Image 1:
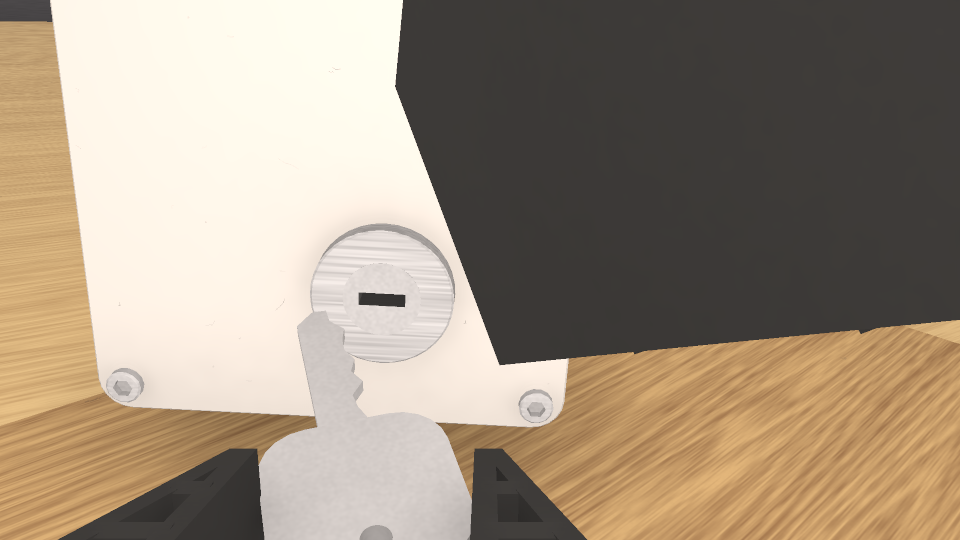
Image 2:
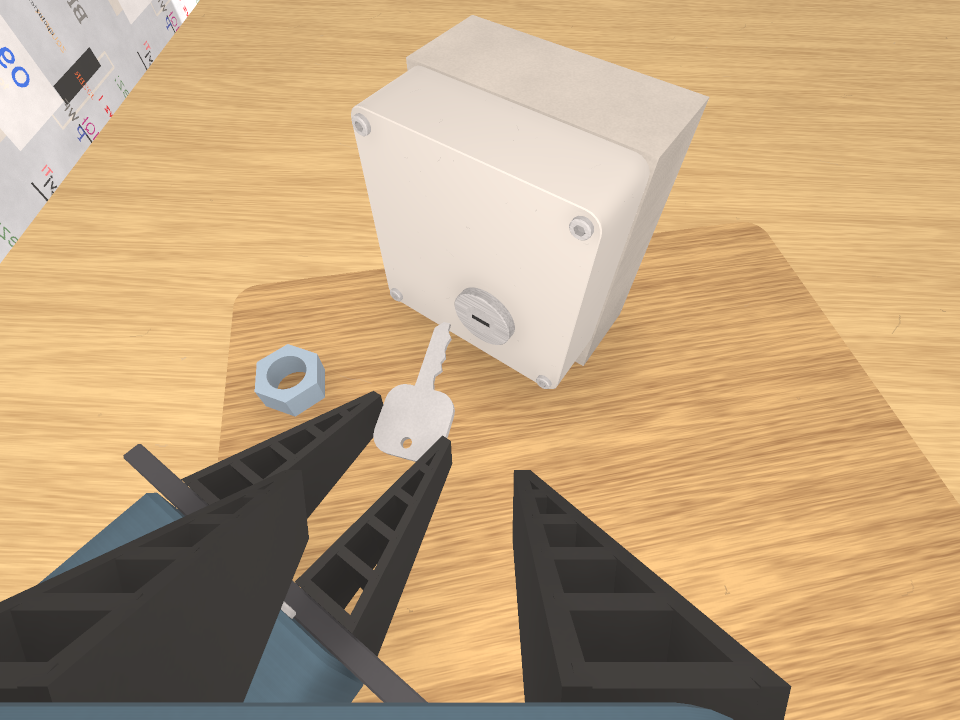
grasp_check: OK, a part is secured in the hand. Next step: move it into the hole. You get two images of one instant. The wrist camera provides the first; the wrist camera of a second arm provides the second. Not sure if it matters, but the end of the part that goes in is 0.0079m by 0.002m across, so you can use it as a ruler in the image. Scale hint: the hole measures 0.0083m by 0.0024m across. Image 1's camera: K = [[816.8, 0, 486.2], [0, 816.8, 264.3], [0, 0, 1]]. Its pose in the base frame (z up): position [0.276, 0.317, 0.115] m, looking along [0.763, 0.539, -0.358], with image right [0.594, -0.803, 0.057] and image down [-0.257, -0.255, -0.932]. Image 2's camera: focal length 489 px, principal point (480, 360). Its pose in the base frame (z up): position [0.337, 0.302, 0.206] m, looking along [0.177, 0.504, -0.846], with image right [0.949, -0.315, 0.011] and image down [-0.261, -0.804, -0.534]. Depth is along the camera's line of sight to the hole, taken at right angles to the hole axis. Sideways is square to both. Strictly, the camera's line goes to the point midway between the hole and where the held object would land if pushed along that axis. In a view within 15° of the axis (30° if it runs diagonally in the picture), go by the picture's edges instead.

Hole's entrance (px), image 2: (480, 320)

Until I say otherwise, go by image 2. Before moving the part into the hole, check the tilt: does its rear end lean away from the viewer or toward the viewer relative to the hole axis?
Away

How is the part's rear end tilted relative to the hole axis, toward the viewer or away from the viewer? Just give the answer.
Away
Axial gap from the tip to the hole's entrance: 8.6 mm
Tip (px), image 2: (447, 323)

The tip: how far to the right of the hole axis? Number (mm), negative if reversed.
-8.6

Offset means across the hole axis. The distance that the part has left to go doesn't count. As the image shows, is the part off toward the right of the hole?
No
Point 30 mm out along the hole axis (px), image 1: (356, 382)
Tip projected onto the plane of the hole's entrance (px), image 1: (328, 296)
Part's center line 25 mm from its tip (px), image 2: (427, 384)
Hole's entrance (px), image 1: (381, 299)
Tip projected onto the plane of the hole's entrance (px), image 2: (460, 309)
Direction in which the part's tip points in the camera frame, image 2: [0.27, -0.90, 0.33]

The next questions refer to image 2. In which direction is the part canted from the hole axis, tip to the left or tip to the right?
Left

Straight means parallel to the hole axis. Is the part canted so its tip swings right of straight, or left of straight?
Left
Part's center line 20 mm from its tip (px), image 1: (339, 395)
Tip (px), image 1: (319, 316)
